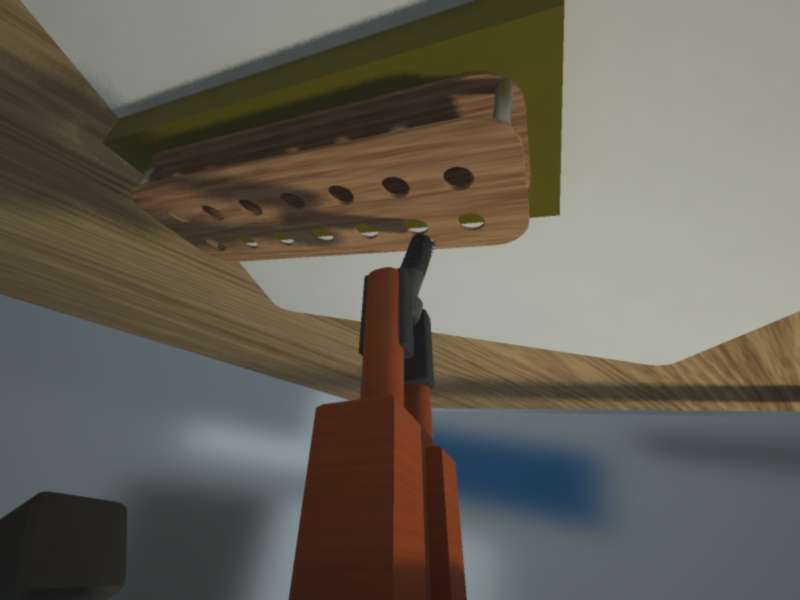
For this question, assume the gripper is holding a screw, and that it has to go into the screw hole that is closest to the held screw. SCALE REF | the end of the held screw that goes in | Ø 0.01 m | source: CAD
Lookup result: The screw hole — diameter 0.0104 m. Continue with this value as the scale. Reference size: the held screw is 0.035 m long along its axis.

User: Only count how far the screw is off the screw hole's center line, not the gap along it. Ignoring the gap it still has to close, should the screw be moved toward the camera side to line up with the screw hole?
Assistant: No
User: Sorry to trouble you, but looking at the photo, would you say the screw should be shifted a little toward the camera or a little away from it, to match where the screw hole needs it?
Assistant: away
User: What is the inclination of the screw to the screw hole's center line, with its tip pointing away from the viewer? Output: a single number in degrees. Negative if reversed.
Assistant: 5
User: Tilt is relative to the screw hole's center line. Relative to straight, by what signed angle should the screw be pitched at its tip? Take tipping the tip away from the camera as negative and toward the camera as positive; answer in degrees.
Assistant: +5°
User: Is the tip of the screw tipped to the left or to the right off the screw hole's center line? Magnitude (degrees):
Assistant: Right, 8°
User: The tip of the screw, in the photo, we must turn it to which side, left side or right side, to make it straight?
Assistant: left
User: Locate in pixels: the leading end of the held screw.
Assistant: (423, 241)
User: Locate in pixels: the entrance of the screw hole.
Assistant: (415, 227)
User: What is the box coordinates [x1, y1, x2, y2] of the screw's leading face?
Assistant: [411, 233, 435, 250]
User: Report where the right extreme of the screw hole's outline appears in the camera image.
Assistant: (428, 229)
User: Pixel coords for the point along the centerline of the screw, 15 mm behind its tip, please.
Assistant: (412, 271)
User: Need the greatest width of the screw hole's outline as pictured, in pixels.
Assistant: 26 px
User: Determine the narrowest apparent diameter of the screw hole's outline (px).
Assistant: 15 px
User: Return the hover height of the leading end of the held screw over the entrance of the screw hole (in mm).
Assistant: 7.4 mm
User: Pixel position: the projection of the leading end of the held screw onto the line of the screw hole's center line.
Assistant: (412, 242)
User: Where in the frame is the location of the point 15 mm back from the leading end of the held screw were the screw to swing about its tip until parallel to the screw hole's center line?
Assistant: (417, 274)
